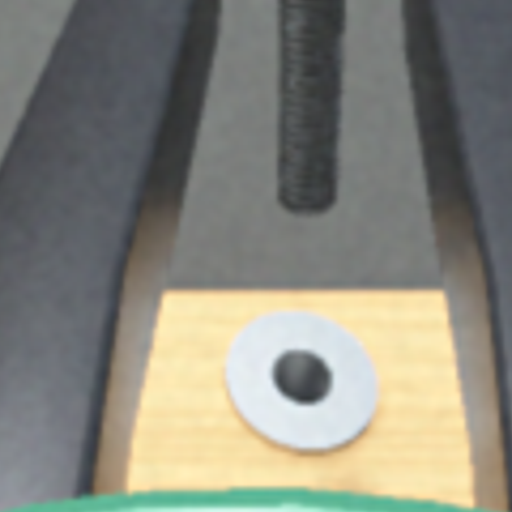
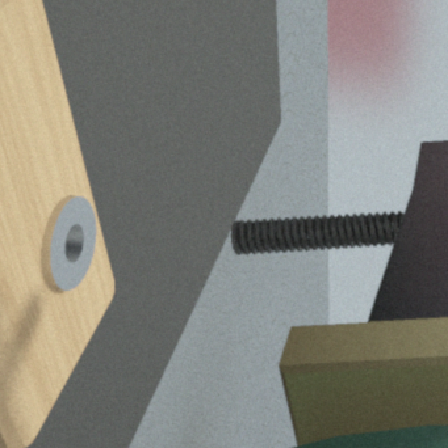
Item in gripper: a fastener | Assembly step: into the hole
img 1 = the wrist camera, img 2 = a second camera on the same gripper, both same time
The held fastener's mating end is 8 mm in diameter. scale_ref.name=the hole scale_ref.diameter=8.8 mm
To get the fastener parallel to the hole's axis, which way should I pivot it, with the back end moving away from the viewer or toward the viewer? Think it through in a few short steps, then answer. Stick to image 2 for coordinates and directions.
If it were straight, the fastener would be seen about 76° from end-on
It's seen about 72° from end-on
Its back end leans 76 - 72 = 4° toward the viewer, so its tip points away from the viewer
So: away

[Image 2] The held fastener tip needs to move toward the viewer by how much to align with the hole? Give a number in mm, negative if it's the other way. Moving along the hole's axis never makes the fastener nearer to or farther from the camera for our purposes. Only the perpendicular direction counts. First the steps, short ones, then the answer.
Image 2: tip at (236, 237), hole at (74, 243)
Image 1: tip at (307, 194), hole at (302, 376)
Let g be the gap along the axis, d the offset away from image 2's camera, and s the offset downward in image 2
s ≈ -4.8 mm
In image 2 it looks 31.4 mm out along the axis: 0.91 g + 0.42 d + 0.01 s = 31.4
In image 1 it looks 20.2 mm out along the axis: 0.61 g + 0.75 d - 0.27 s = 20.2
Solving: g = 36.7 mm, d = -4.6 mm
So: -4.6

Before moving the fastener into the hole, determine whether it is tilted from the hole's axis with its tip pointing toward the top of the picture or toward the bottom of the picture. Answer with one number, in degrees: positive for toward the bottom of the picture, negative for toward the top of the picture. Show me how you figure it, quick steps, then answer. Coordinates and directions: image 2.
Tip at (236, 237)
30 mm back along its center line: (372, 229)
If it were straight, that would be at (372, 251)
The difference has a component of 21.5 px toward the top of the picture
At about 4.55 px/mm, that's 21.5 / 4.55 = 4.7 mm
Its back end leans asin(4.7 / 30) = 9° that way, so its tip points toward the bottom of the picture
So: 9

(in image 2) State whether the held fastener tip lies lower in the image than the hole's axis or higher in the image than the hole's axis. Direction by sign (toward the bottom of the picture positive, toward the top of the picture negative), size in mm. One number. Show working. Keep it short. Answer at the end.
Tip at (236, 237), hole at (74, 243)
Gap along the axis ≈ 36.5 mm
Pushed straight in, it lands at (68, 220)
Its miss has a component of 21.7 px toward the top of the picture
Scale that way ≈ 4.54 px/mm
Offset = 21.7 / 4.54 = 4.8 mm
So: -4.8
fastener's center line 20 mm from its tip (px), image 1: (310, 75)
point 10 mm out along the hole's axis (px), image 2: (119, 247)
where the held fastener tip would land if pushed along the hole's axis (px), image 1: (256, 376)
